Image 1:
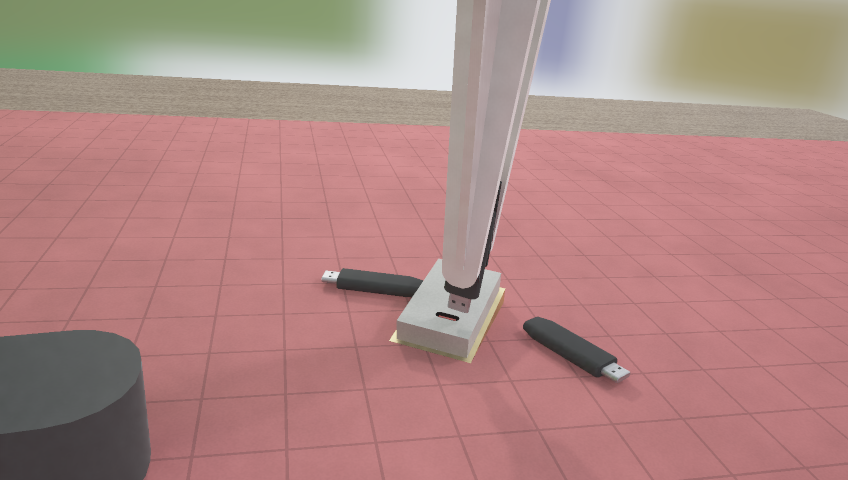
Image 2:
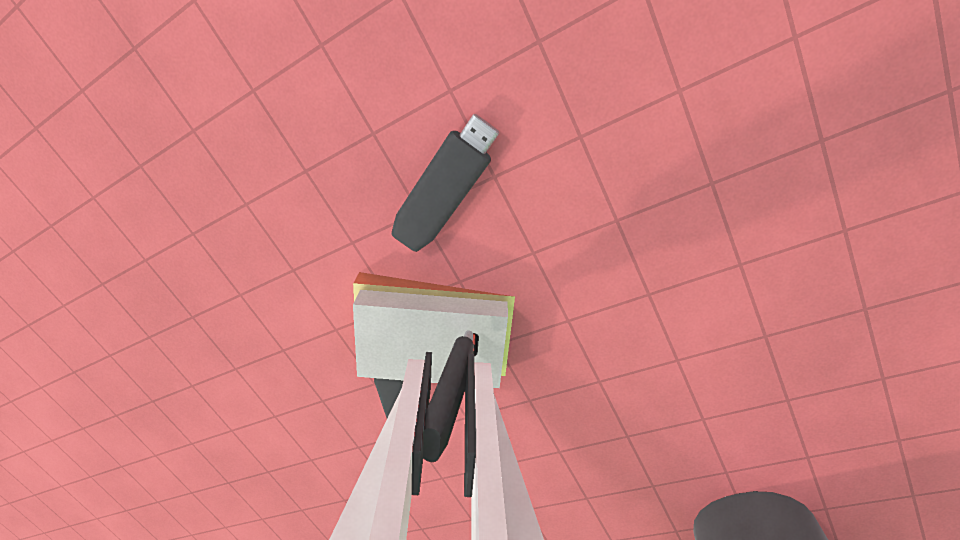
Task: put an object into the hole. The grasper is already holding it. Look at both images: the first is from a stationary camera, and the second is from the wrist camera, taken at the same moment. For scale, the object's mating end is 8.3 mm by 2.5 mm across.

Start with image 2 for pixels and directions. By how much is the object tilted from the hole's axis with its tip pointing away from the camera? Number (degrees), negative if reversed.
4
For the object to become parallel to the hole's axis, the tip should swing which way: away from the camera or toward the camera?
Toward
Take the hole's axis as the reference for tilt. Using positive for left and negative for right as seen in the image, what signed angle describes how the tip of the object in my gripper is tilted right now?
-8°
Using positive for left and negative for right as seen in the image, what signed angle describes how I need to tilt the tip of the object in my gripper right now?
8°
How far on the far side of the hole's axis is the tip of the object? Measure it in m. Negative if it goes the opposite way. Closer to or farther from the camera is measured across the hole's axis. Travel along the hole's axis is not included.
-0.003
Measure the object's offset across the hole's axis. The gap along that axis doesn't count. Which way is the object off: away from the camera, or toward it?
toward
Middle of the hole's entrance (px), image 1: (447, 316)
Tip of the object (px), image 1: (457, 309)
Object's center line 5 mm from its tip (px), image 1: (460, 297)
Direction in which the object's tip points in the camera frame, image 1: [-0.15, 0.90, 0.41]
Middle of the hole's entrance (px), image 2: (472, 345)
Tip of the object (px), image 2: (468, 342)
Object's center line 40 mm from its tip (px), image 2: (434, 435)
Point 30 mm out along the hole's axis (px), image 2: (466, 416)
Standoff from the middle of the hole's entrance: 0.003 m
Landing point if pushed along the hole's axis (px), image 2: (469, 335)
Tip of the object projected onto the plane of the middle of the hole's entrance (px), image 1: (457, 316)
